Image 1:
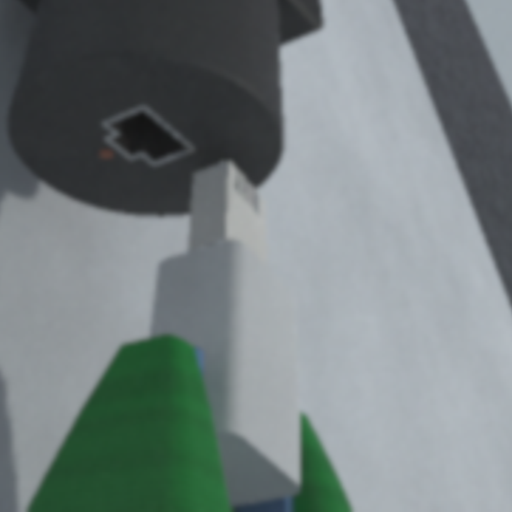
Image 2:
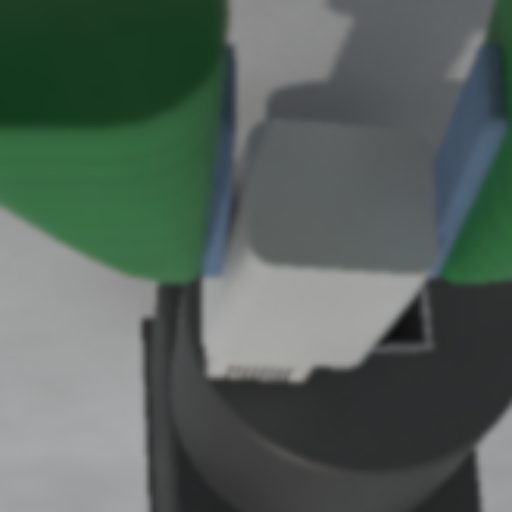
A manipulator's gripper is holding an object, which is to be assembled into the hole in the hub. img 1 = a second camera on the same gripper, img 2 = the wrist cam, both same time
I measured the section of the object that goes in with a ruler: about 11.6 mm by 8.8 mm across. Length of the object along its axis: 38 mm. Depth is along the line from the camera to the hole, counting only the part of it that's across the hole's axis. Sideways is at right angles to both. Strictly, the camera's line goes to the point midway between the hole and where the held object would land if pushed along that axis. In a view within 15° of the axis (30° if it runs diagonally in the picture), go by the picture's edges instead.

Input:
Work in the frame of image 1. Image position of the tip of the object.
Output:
[230, 186]
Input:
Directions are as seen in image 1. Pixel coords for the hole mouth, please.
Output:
[149, 136]
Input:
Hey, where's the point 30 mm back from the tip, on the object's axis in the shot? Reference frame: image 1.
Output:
[222, 397]
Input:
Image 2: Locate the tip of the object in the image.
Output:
[254, 352]
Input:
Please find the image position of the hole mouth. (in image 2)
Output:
[374, 318]
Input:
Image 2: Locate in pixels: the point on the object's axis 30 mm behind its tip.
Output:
[320, 237]
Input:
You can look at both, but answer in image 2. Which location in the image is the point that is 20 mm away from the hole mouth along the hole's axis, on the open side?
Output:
[416, 239]
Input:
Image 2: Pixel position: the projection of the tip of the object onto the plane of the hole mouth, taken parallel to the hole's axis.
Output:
[252, 359]
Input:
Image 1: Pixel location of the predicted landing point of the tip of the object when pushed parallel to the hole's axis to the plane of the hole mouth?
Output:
[230, 174]
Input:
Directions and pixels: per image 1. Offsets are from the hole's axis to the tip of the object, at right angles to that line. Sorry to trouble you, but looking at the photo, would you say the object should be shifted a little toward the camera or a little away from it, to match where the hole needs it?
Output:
toward
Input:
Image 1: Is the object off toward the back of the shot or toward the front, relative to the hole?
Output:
Toward the back
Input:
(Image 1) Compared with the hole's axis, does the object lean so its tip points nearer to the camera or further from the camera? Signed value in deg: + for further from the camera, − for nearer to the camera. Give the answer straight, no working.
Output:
5
